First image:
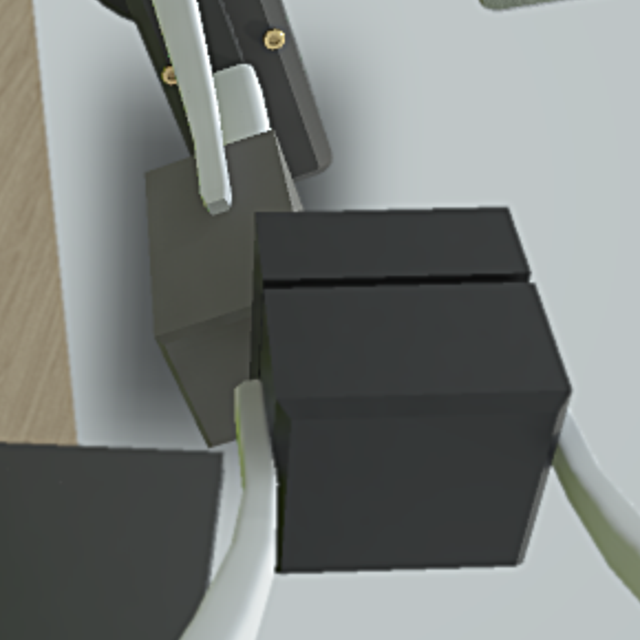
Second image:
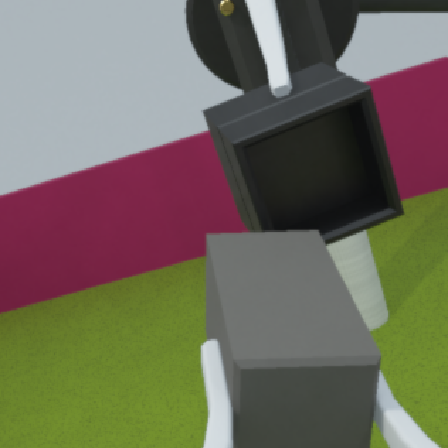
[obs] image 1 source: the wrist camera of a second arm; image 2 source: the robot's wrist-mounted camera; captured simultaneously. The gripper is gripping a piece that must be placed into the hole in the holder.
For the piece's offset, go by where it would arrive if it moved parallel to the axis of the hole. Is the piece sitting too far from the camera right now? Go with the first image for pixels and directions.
Yes
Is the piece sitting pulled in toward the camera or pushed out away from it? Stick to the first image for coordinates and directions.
Pushed out away from the camera, 16.7 mm.
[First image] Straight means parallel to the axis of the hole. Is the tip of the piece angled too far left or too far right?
Too far right
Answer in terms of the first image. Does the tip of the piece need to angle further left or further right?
Further left
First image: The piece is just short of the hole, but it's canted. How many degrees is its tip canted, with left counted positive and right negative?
-3°
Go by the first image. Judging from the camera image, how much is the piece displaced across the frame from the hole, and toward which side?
15.7 mm toward the left
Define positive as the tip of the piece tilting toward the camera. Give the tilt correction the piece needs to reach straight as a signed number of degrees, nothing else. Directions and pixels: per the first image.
-7
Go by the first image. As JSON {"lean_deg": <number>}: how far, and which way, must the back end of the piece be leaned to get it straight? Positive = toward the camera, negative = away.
{"lean_deg": 7}
